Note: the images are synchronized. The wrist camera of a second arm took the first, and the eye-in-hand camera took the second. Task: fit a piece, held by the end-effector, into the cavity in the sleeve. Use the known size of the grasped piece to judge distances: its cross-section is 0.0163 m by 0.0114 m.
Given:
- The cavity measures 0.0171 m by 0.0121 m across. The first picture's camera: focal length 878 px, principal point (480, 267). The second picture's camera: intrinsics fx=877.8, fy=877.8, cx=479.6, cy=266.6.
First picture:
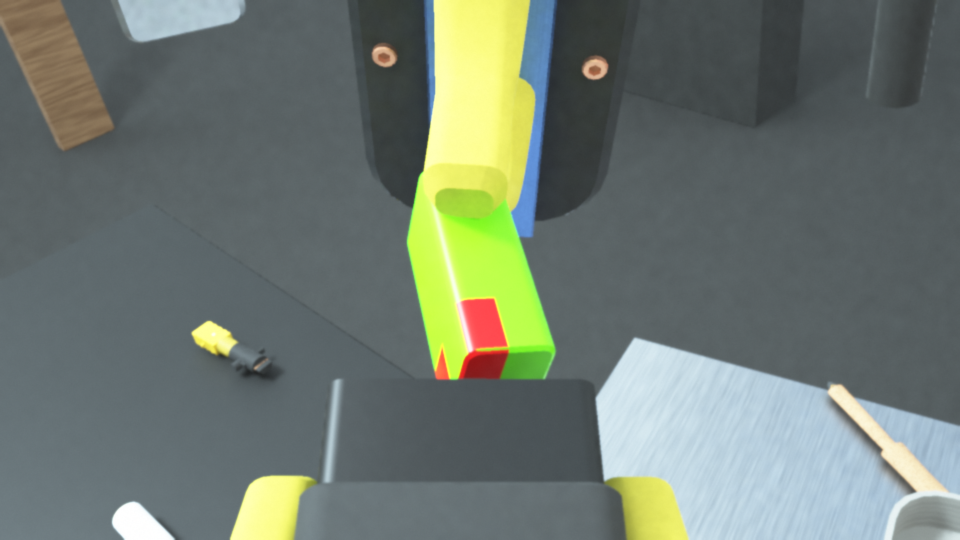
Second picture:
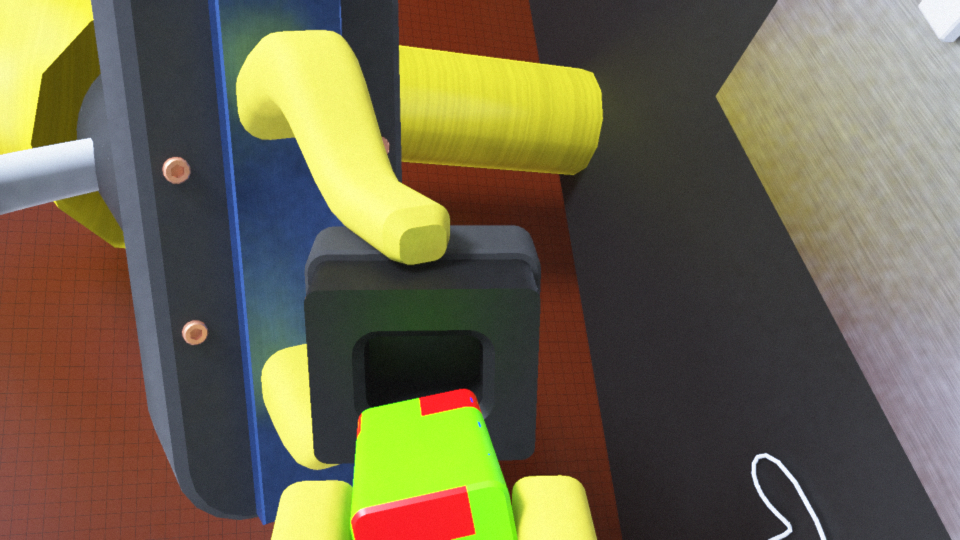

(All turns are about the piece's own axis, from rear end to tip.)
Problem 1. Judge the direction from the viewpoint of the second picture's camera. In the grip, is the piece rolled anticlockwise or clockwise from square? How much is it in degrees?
Anticlockwise, 11 deg

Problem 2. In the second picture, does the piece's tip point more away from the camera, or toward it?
Away

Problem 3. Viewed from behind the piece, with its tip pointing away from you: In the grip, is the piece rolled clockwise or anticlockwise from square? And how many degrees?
Anticlockwise, 11 deg
